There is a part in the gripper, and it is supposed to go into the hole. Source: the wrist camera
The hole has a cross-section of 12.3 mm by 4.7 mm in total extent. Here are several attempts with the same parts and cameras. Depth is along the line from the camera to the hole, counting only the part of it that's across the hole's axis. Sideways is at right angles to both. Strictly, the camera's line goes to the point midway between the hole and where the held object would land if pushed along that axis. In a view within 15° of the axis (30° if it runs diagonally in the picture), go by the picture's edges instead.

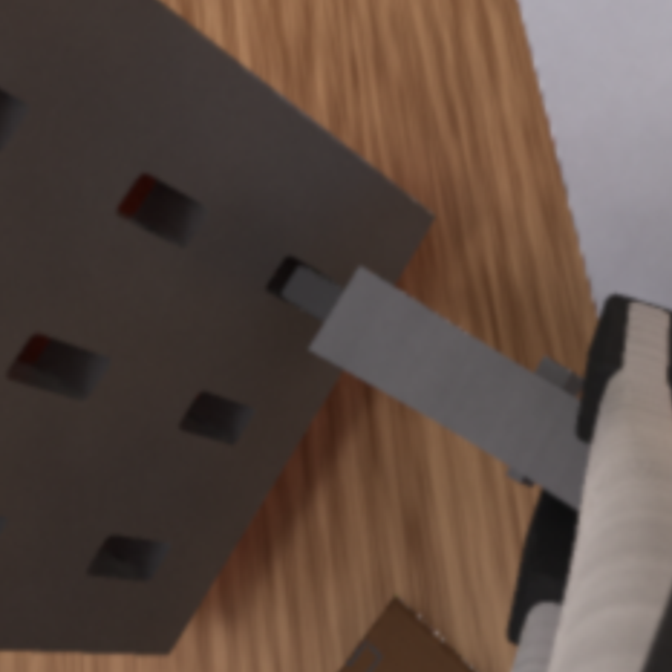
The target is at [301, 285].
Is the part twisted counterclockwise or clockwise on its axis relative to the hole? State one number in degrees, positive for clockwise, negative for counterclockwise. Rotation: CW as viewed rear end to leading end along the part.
0
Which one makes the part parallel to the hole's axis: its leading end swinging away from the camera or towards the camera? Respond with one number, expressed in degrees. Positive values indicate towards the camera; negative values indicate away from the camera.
0
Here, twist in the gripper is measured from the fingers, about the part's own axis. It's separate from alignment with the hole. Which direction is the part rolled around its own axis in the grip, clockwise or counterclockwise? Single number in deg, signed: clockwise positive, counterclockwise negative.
30
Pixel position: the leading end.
[313, 292]

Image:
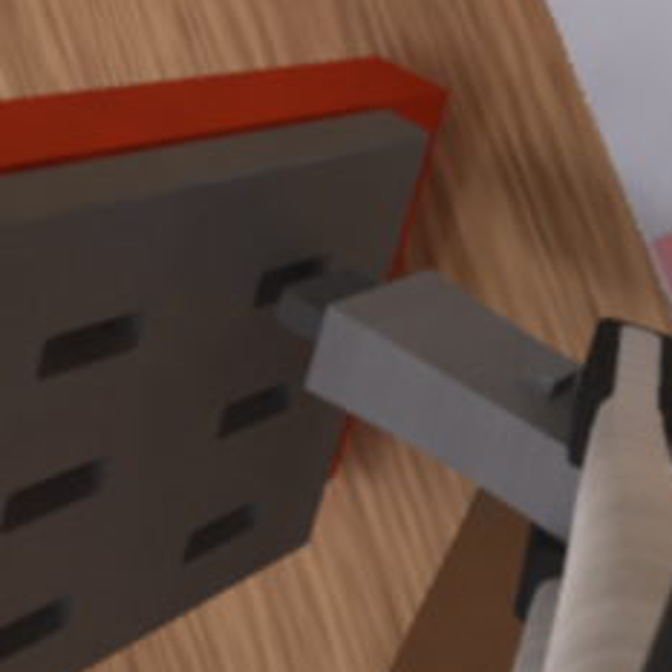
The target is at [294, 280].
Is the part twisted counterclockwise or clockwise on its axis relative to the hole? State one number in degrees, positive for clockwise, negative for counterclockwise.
0
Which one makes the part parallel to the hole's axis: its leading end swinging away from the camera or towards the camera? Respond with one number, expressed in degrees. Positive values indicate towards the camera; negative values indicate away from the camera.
0
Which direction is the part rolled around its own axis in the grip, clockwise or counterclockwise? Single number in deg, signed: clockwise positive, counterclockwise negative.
0
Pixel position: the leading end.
[313, 291]

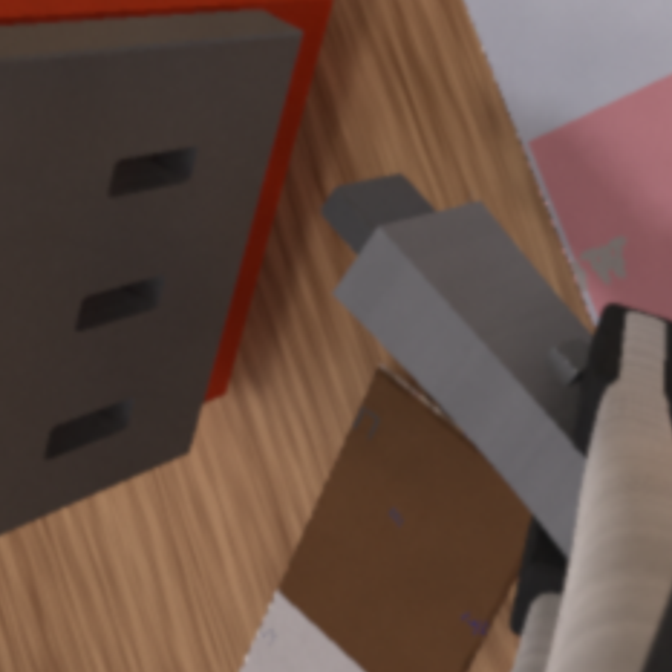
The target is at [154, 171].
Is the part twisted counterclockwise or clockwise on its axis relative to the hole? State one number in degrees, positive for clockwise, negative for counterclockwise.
0
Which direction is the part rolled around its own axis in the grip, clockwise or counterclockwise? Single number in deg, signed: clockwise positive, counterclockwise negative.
0
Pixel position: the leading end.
[361, 191]

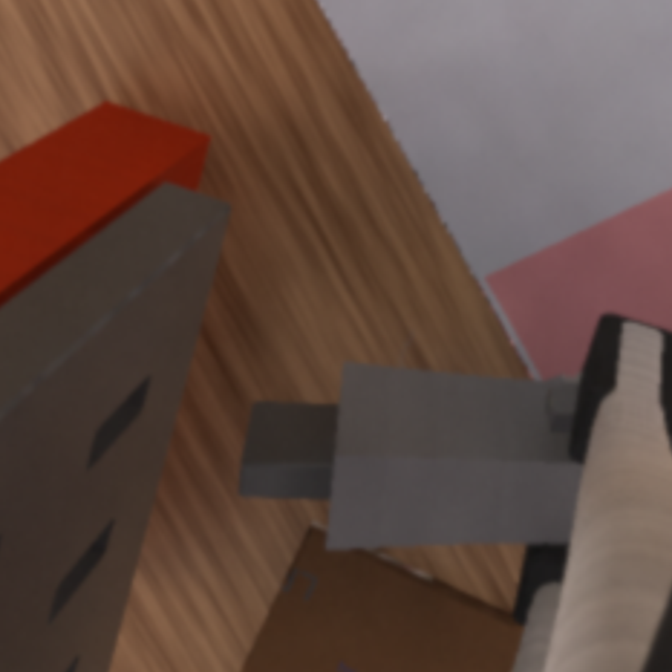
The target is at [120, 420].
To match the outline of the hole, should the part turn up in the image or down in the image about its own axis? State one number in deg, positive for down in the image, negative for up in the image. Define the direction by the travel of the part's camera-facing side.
0
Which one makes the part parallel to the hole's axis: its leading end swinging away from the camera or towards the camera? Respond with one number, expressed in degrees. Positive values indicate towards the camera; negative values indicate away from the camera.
-6
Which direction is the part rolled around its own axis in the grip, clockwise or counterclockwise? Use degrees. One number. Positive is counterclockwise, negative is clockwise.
-1
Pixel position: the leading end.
[245, 447]

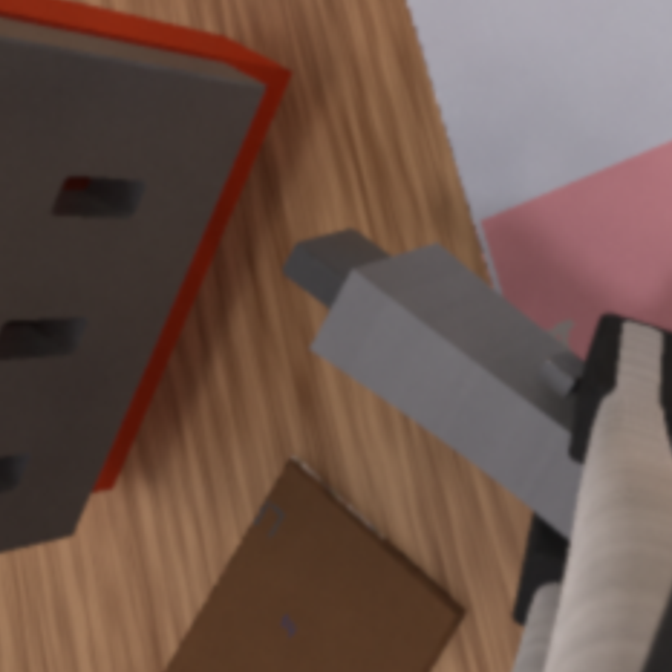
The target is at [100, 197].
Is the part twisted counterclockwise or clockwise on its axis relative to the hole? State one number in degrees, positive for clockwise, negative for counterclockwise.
-7
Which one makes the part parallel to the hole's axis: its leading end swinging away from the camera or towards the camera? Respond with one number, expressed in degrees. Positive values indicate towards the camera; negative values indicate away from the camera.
-9
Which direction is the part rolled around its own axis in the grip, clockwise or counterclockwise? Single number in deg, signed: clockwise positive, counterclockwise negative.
5
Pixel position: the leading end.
[317, 248]

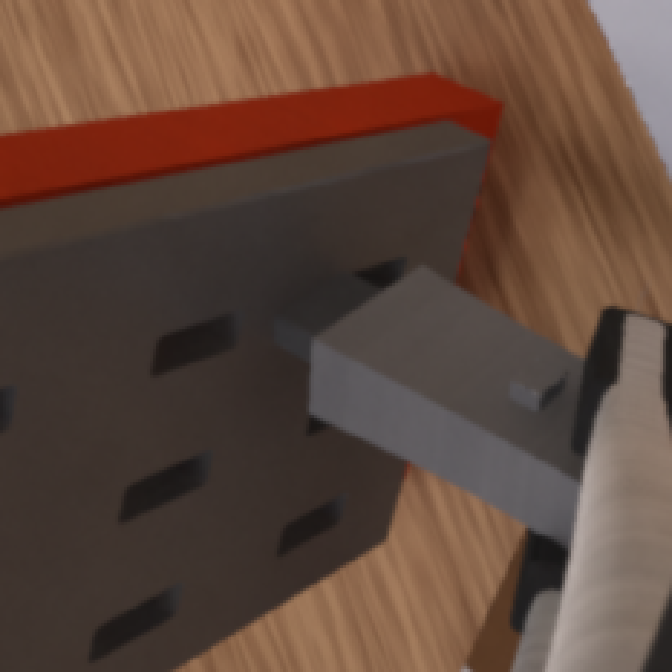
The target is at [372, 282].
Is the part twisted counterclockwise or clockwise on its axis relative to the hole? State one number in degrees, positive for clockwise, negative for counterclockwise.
-15
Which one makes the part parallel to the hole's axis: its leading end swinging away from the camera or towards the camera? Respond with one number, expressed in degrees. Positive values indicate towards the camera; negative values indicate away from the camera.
0
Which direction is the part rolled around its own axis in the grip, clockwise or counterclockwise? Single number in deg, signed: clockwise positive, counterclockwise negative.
-15
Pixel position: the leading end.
[309, 305]

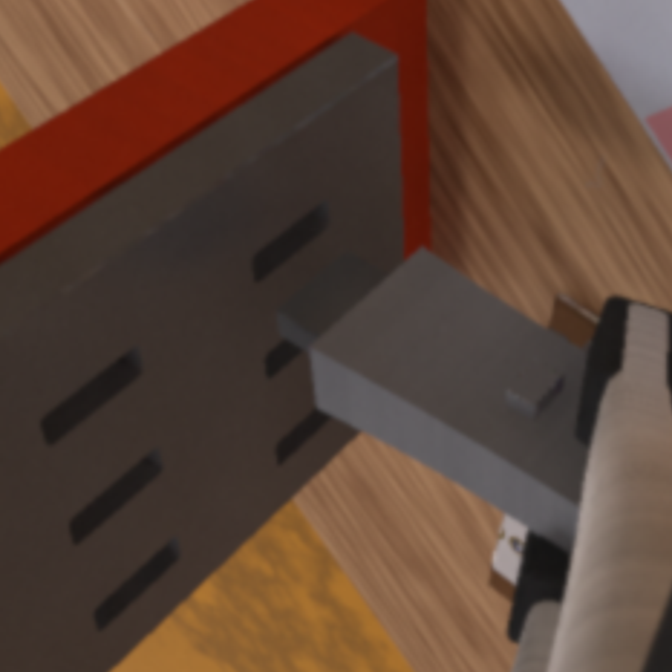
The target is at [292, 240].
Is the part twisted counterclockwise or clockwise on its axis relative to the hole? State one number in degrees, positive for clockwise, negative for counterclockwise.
-1
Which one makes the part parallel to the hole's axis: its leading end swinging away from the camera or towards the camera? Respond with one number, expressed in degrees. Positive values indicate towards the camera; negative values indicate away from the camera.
0
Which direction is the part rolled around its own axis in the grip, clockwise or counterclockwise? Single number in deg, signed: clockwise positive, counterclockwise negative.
-27
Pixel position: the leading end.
[313, 291]

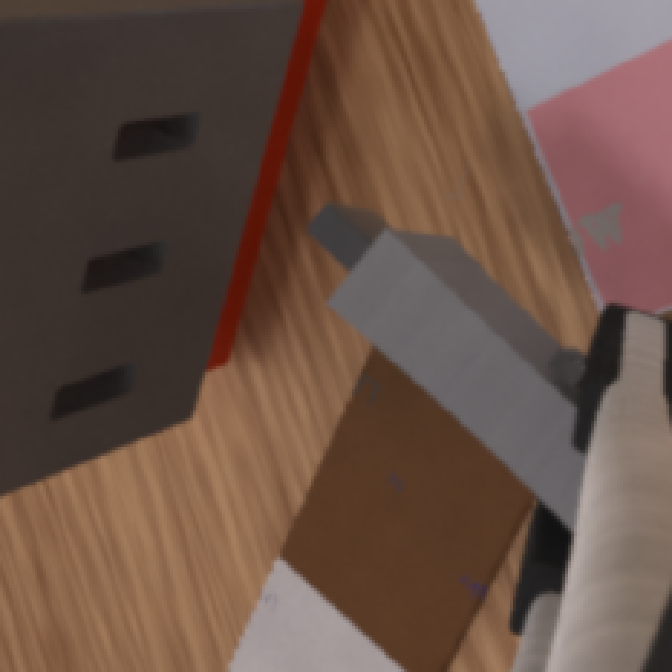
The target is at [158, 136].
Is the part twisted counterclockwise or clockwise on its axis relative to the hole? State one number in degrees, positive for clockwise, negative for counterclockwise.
19
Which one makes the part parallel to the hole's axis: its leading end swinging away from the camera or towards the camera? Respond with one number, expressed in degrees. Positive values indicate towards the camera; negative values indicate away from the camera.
-8
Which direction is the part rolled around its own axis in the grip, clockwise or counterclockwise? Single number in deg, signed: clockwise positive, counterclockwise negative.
19
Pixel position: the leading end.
[339, 219]
